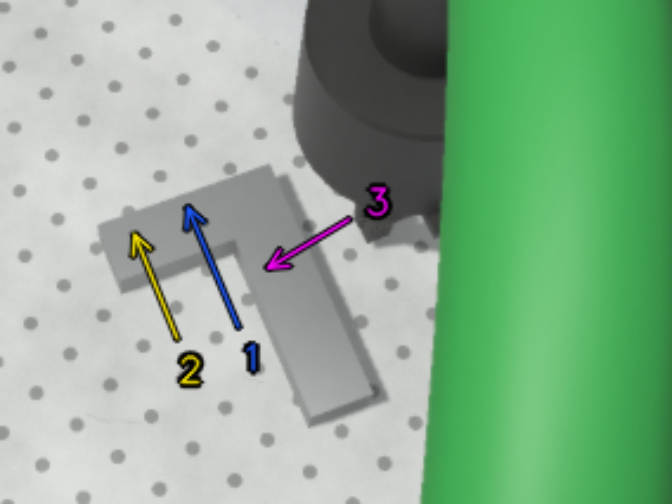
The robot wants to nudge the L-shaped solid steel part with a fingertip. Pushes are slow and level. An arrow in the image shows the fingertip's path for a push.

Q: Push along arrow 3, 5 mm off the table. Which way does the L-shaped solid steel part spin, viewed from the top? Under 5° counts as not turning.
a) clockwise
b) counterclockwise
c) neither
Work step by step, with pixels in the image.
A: The push goes from (349, 219) to (268, 267).
In the image, it goes mostly left.
The center of mass is at (249, 275).
The push's line passes through the center of mass.
Pushing left, through the center of mass, slides it with almost no turn.
Answer: c
